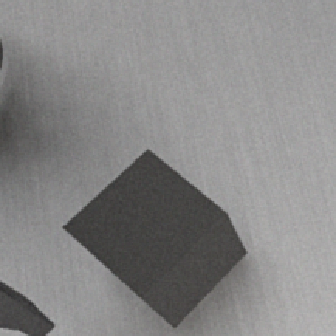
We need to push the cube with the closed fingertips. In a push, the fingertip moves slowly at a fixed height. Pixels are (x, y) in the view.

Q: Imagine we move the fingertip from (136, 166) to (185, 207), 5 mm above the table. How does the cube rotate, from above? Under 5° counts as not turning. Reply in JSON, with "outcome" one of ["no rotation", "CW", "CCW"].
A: {"outcome": "CW"}
